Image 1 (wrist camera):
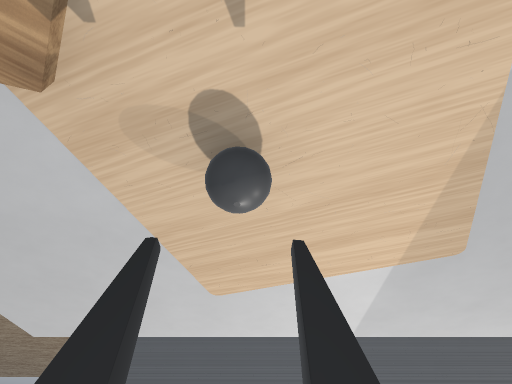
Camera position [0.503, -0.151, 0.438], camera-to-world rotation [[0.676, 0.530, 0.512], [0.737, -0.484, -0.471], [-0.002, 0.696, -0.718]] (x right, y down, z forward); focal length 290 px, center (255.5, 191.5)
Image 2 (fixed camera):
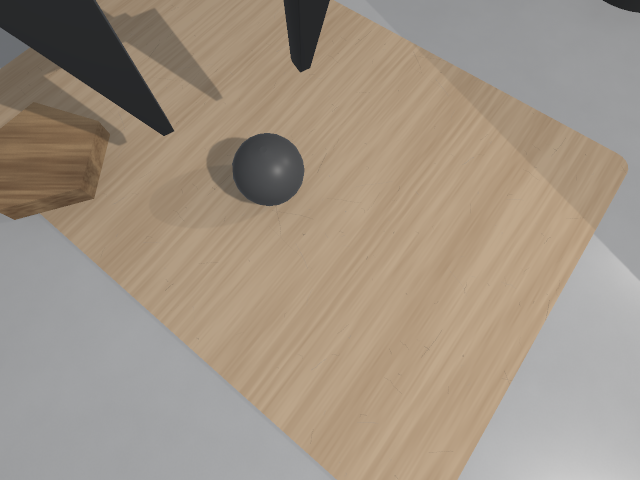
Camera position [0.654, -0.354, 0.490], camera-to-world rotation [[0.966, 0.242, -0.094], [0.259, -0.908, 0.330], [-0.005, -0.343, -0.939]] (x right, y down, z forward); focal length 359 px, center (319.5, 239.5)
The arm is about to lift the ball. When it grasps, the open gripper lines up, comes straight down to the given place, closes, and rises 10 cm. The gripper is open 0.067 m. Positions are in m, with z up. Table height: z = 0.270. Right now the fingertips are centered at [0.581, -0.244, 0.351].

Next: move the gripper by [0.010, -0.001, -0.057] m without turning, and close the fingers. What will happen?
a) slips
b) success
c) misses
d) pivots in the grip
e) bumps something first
b

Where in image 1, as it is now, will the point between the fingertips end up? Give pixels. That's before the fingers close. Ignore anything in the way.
[242, 180]

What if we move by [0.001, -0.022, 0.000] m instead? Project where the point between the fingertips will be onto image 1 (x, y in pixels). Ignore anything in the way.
[199, 260]

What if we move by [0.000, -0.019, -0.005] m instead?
[202, 250]

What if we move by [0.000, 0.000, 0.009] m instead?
[224, 259]

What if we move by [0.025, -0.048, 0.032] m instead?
[194, 345]
